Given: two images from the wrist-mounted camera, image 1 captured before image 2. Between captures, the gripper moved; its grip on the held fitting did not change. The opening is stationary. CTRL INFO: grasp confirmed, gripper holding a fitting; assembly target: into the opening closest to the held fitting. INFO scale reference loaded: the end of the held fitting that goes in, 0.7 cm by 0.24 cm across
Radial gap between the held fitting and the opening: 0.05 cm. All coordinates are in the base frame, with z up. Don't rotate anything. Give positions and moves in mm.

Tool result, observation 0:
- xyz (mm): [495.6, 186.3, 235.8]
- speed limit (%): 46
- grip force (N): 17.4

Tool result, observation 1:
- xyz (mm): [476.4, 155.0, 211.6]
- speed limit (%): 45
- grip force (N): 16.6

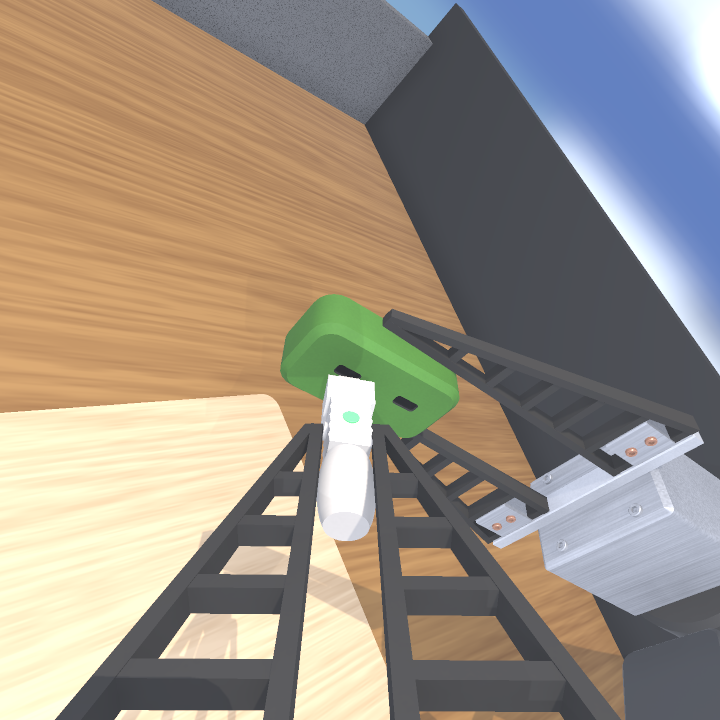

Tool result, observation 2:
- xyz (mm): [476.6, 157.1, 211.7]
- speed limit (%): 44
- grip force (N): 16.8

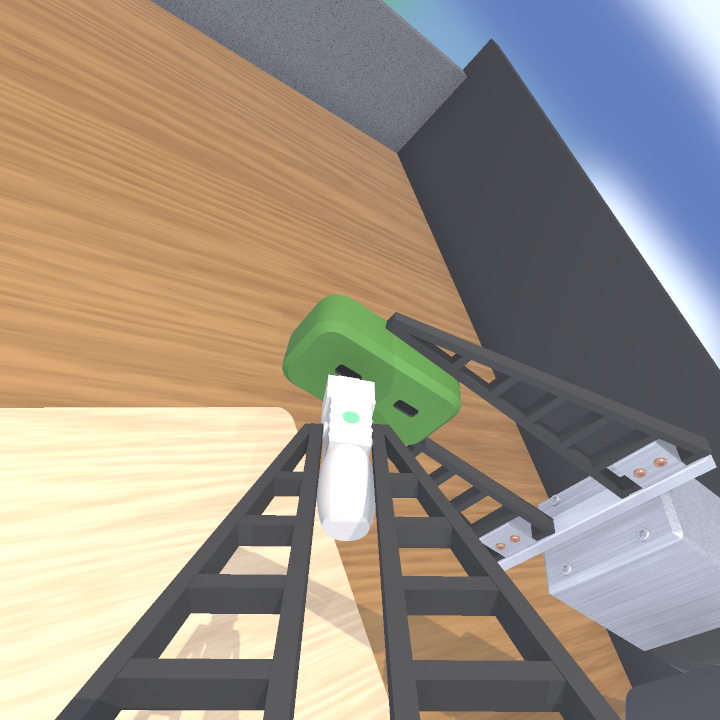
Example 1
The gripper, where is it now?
[476.6, 157.1, 211.7]
